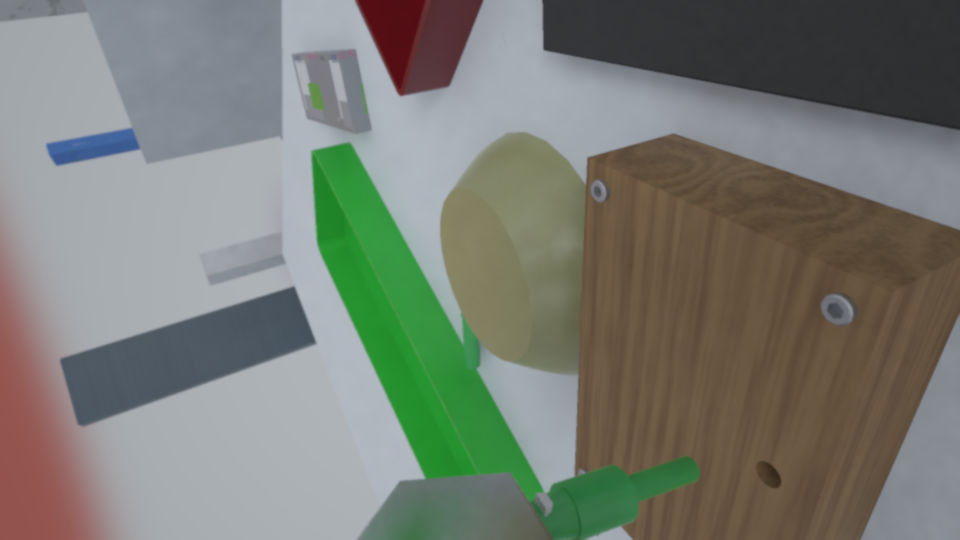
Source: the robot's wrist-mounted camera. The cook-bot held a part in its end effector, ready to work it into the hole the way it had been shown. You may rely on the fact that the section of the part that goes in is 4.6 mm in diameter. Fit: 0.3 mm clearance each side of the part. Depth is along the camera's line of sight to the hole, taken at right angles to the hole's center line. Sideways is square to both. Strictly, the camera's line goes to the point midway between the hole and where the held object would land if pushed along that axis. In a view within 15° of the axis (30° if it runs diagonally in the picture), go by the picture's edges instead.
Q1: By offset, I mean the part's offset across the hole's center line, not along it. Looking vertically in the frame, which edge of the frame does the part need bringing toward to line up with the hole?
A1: The bottom edge
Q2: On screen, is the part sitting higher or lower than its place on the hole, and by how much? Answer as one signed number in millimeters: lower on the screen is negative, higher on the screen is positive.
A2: +7 mm
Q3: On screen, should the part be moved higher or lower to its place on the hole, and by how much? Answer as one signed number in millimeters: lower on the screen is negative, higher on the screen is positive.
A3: -7 mm
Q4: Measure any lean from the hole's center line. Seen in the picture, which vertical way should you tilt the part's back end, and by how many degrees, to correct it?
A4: Down, 7.9°
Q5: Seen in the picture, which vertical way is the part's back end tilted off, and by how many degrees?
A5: Up, 7.9°
